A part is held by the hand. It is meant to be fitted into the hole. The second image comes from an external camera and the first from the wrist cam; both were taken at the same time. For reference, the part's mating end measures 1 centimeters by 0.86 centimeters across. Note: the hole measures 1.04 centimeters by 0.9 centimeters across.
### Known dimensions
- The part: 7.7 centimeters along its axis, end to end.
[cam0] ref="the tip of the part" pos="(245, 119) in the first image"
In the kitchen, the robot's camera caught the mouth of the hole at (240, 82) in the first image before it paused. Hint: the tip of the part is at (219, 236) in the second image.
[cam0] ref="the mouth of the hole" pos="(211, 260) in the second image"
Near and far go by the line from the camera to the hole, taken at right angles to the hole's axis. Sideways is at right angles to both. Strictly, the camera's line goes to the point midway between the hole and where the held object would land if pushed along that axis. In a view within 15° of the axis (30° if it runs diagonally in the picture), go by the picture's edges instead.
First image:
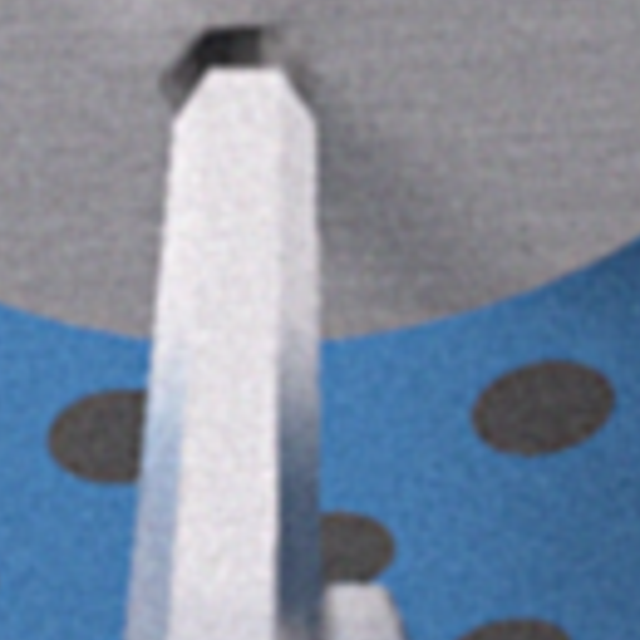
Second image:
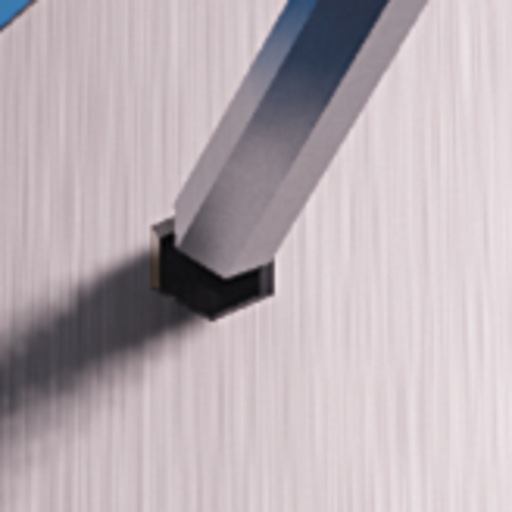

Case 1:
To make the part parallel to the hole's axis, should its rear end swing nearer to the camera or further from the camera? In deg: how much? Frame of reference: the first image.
11.0° further
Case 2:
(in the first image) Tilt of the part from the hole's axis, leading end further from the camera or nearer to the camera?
further
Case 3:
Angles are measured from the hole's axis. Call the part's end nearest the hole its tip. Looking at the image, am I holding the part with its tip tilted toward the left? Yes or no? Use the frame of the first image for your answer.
No
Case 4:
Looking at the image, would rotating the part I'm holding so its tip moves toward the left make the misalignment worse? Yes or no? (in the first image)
No
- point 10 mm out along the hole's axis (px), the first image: (252, 175)
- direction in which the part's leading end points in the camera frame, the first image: [0.02, -0.47, 0.88]
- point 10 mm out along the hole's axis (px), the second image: (231, 201)
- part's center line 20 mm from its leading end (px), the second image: (302, 95)
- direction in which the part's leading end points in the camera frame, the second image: [-0.15, 0.50, 0.86]
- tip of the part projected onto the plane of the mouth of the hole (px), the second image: (212, 260)
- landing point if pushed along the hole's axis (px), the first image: (240, 82)
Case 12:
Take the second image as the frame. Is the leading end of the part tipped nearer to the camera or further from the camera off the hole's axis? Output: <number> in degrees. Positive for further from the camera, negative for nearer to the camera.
-9.1
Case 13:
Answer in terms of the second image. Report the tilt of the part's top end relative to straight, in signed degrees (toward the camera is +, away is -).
-9.1°
